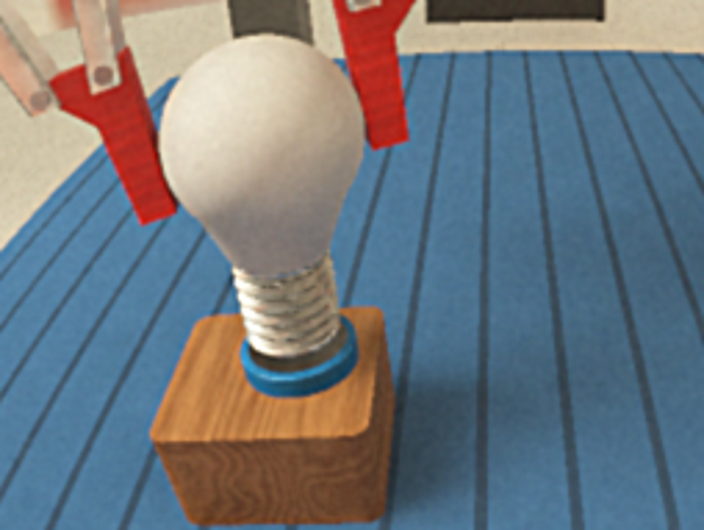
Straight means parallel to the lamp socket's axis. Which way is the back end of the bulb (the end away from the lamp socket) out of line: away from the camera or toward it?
Toward it
